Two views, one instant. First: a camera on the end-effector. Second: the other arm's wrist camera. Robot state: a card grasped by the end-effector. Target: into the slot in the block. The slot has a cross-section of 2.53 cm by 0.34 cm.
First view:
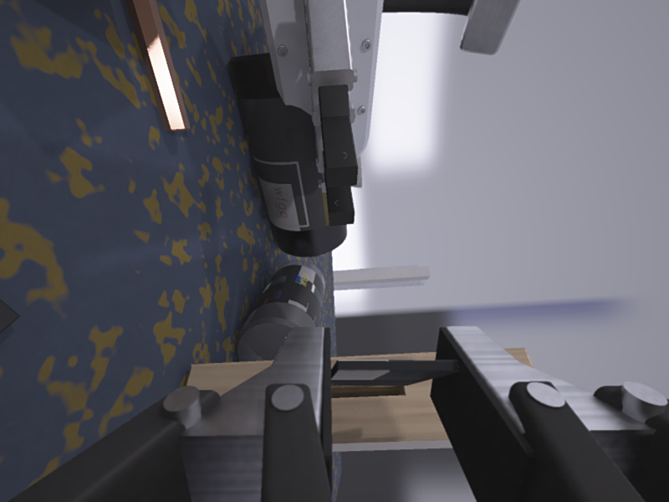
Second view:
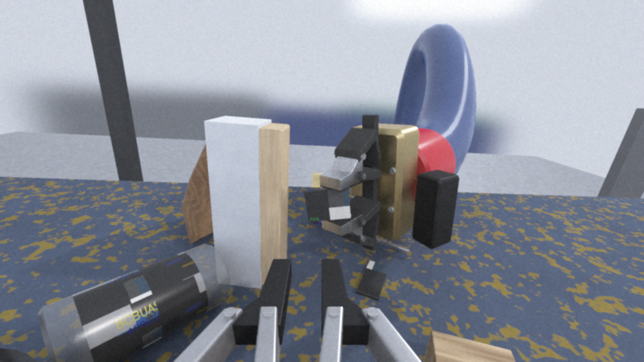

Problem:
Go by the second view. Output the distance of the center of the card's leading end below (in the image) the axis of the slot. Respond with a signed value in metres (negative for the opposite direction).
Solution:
0.000
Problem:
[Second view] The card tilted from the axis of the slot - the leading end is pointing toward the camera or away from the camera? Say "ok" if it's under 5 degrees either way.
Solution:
ok
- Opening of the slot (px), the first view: (366, 391)
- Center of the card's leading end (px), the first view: (366, 381)
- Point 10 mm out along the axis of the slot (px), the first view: (366, 385)
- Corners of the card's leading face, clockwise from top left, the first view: (325, 377), (406, 377), (407, 385), (325, 386)
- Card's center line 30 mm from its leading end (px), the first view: (396, 367)
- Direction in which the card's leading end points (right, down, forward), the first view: [-0.10, 0.50, 0.86]
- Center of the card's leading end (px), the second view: (306, 207)
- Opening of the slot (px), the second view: (284, 204)
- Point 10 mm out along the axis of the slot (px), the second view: (297, 206)
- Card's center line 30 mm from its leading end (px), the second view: (346, 202)
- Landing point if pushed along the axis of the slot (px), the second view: (284, 204)
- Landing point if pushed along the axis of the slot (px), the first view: (366, 391)
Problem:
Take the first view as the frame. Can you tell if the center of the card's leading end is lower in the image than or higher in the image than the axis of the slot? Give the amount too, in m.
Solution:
0.000 m
